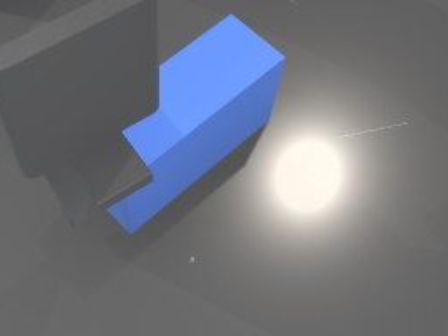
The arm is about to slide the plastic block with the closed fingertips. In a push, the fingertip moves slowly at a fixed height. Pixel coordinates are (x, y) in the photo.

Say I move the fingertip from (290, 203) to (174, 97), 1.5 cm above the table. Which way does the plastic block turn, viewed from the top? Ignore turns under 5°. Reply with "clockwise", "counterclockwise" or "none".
counterclockwise
